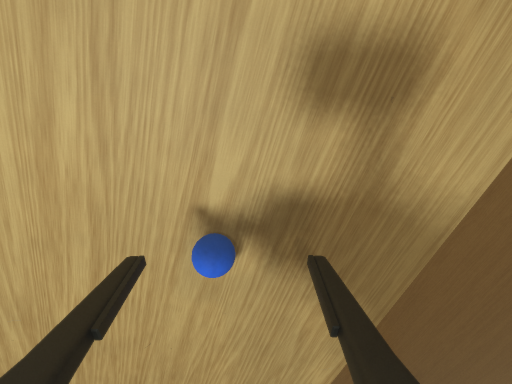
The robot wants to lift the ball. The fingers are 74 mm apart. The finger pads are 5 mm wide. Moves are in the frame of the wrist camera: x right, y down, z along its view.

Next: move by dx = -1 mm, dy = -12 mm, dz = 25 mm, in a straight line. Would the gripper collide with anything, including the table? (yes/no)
no

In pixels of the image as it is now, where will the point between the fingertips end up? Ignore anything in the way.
[231, 225]

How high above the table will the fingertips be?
32 mm

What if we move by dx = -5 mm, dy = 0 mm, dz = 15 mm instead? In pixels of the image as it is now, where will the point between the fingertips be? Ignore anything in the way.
[222, 250]

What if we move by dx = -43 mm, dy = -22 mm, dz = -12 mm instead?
[118, 215]

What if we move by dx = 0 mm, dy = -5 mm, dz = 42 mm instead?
[235, 231]

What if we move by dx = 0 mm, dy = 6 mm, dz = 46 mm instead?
[236, 247]
